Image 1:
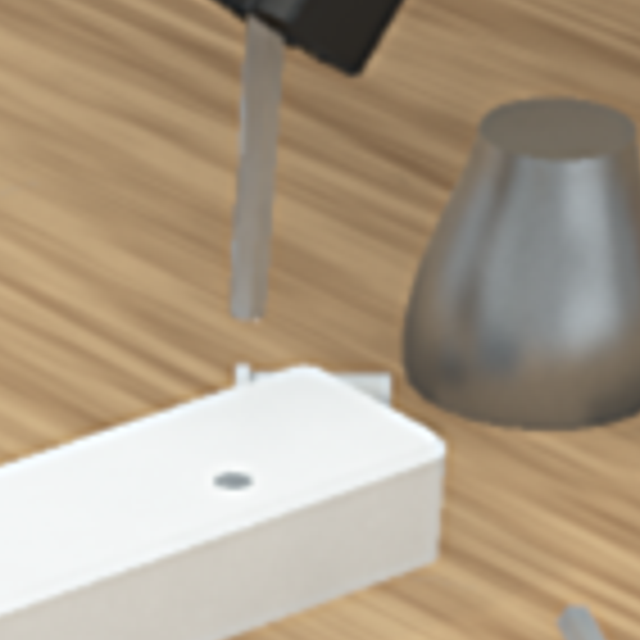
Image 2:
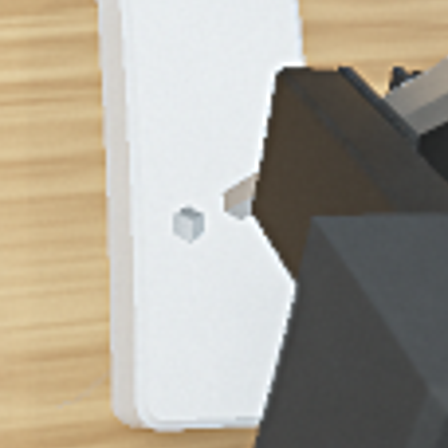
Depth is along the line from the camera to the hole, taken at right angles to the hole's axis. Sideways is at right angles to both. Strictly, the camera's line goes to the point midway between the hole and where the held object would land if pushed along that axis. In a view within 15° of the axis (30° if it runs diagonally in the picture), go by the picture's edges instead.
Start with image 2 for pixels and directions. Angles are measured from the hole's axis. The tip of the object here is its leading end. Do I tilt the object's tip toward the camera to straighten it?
Yes.
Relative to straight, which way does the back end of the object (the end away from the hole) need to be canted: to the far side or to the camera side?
Far side
